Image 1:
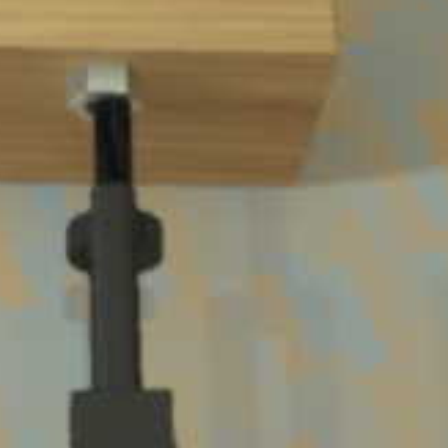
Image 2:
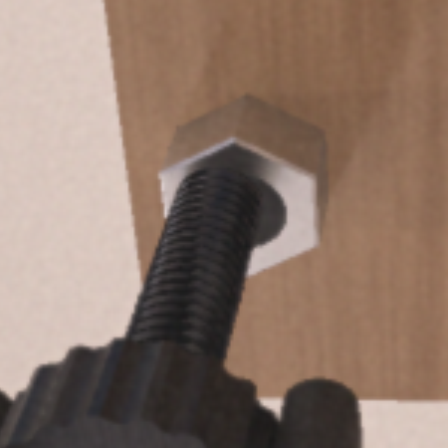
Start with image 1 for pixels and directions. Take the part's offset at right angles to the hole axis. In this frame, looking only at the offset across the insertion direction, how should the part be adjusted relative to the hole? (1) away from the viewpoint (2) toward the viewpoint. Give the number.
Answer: 1
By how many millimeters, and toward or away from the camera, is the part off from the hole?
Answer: 1.9 mm toward the camera.
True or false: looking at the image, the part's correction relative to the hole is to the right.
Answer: False
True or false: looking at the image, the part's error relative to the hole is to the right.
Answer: True
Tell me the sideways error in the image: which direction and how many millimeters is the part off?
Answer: Right, 1.8 mm
